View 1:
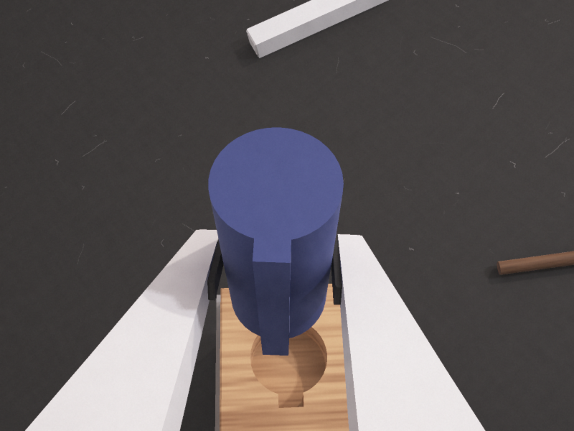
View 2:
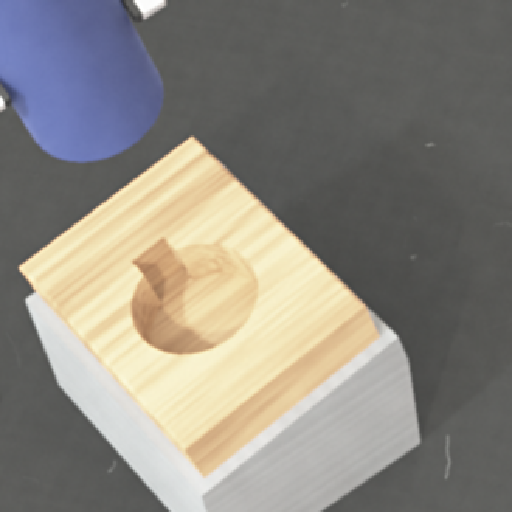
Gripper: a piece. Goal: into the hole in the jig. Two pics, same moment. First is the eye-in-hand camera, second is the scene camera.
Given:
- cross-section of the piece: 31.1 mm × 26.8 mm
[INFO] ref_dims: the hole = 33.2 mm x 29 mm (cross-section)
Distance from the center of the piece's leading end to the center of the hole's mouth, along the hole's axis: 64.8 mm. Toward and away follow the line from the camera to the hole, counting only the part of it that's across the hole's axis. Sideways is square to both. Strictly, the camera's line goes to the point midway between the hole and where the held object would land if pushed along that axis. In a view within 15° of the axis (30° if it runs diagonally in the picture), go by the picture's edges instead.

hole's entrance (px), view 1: (288, 356)
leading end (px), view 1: (278, 293)
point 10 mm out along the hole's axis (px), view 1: (288, 348)
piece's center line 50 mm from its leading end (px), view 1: (276, 201)
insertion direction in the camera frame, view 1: [0.00, 0.50, 0.87]
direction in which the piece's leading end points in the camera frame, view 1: [0.00, 0.50, 0.87]
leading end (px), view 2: (96, 105)
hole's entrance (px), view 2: (194, 298)
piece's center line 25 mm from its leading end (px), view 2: (46, 20)
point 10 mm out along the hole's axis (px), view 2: (179, 273)
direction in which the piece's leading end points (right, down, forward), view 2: [0.14, 0.47, 0.87]
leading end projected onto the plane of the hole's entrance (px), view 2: (202, 285)
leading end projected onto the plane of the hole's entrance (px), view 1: (280, 360)
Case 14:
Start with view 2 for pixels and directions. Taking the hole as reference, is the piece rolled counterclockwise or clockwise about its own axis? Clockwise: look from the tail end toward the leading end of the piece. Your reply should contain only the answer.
clockwise
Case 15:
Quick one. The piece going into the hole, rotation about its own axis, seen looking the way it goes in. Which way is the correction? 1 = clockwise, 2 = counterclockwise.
2
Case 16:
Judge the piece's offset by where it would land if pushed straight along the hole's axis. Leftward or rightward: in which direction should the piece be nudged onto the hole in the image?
Leftward
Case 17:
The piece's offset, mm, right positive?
3.1 mm
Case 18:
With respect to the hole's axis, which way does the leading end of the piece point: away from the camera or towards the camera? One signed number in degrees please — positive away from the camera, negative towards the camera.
0
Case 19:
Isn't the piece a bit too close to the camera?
No
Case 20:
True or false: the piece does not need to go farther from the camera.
True
